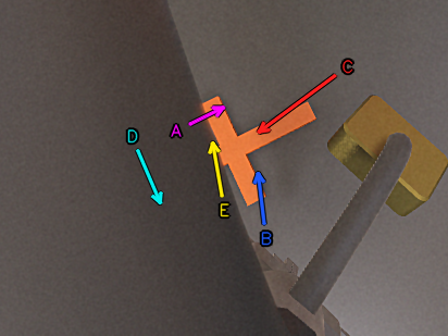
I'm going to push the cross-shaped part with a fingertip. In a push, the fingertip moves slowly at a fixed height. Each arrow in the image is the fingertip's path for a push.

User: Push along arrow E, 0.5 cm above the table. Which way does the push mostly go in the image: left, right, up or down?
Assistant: up

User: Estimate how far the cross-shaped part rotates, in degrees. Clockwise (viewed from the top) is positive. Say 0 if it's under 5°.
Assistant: 21
